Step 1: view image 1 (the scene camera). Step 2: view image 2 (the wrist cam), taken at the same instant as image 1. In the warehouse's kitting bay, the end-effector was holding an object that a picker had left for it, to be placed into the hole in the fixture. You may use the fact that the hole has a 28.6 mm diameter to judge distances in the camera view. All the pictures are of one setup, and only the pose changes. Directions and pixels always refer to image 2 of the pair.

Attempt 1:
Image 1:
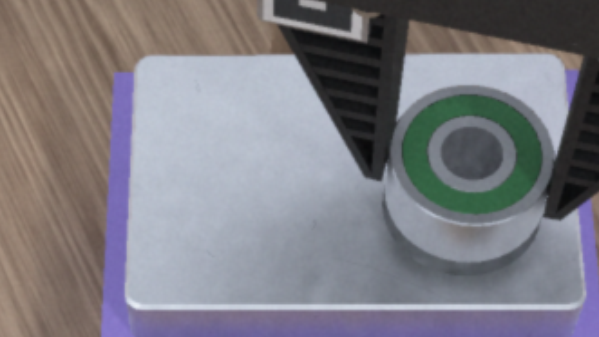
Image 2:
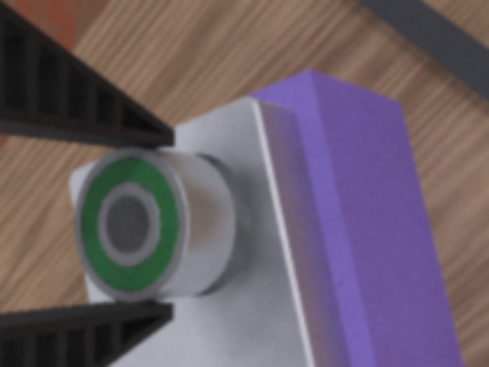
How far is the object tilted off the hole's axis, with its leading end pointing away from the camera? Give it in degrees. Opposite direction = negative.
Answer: 0

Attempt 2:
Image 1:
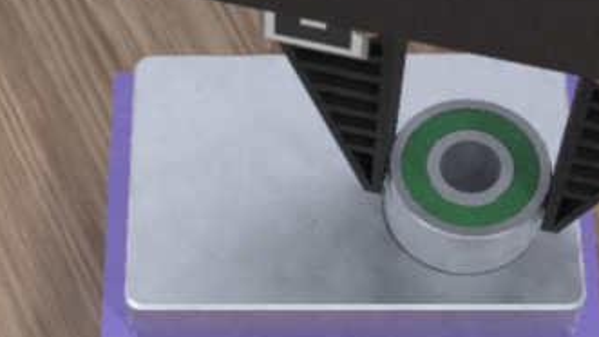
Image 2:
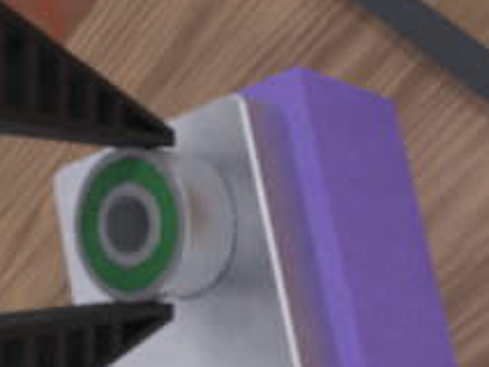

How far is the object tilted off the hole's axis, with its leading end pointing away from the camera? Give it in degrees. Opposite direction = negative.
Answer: 0
